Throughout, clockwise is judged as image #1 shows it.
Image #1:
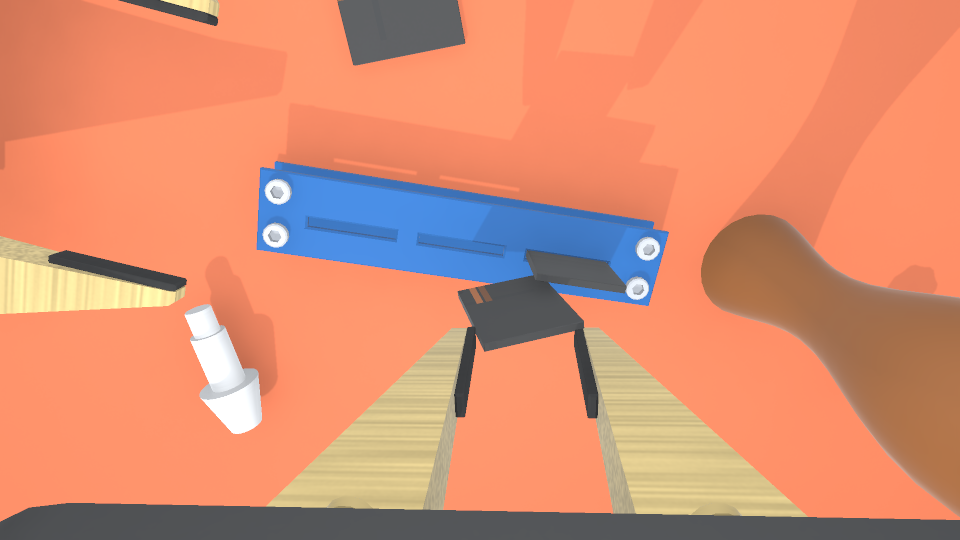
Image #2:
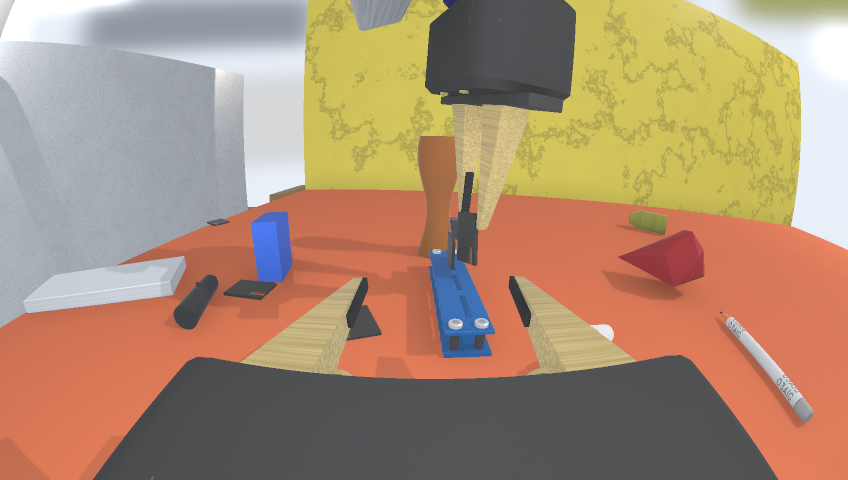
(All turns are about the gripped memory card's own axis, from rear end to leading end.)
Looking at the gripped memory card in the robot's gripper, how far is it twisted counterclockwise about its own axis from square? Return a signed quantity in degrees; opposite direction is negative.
5

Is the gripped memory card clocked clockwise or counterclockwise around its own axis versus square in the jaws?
Counterclockwise

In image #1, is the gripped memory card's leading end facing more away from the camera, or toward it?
Away
